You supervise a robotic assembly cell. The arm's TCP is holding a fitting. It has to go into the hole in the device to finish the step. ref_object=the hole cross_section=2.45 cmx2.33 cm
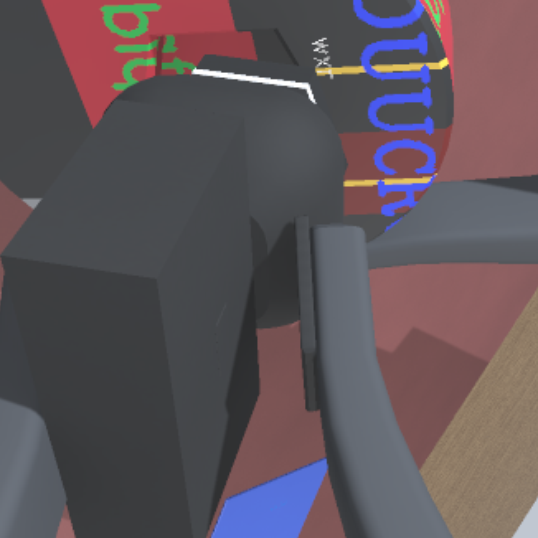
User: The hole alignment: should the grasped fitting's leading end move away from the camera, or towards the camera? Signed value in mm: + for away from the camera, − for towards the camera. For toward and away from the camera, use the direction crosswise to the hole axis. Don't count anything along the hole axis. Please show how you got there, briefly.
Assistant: Tip at (265, 124), hole at (230, 101)
Gap along the axis ≈ 2.7 mm
Pushed straight in, it lands at (267, 111)
Its miss has a component of 2.7 px away from the camera
Scale that way ≈ 5.58 px/mm
Offset = 2.7 / 5.58 = 0.5 mm
Answer: -0.5

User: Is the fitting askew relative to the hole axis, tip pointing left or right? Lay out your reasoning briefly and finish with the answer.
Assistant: Tip at (265, 124)
50 mm back along its center line: (132, 386)
If it were straight, that would be at (216, 439)
The difference has a component of 90.7 px left
At about 10.01 px/mm, that's 90.7 / 10.01 = 9.1 mm
Its back end leans asin(9.1 / 50) = 10° that way, so its tip points right
Answer: Right

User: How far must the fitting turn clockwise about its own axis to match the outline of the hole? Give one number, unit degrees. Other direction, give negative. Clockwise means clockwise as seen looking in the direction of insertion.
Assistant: -7

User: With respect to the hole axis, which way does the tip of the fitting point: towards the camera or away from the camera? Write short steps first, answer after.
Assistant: If it were straight, the fitting would be seen about 42° from end-on
It's seen about 36° from end-on
Its back end leans 42 - 36 = 6° towards the camera, so its tip points away from the camera
Answer: Away
